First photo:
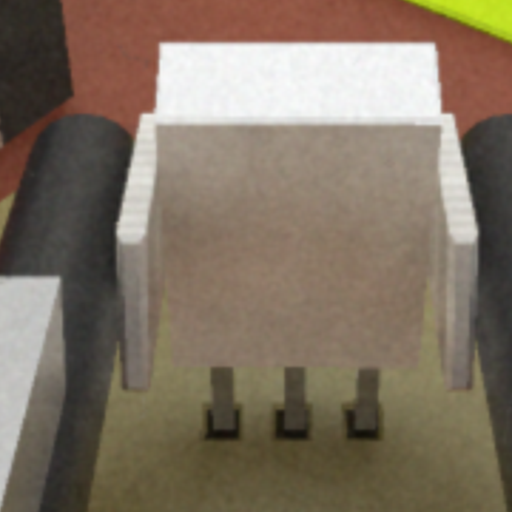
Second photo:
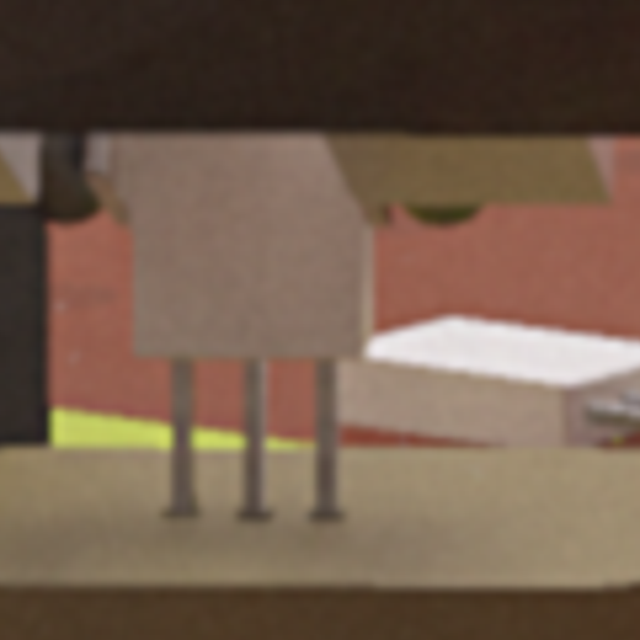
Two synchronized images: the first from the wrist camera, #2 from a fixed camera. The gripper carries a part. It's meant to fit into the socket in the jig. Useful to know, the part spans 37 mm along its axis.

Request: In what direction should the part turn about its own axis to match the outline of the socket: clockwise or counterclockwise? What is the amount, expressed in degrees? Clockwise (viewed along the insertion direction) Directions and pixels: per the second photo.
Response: 0 degrees

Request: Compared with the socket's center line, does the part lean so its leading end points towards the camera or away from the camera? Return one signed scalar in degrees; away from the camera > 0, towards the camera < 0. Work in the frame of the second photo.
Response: 0
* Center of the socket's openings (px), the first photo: (292, 421)
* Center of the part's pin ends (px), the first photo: (294, 419)
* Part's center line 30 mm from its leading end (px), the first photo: (297, 153)
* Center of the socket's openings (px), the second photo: (253, 514)
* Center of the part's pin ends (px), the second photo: (255, 511)
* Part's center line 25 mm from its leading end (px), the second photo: (253, 160)
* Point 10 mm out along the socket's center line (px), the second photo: (251, 374)
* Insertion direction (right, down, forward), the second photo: [0.01, 1.00, 0.08]
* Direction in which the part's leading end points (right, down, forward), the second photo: [0.00, 1.00, 0.08]
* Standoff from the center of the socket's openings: 0.2 mm
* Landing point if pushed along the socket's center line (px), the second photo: (255, 514)
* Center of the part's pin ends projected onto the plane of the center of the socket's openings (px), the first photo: (294, 421)
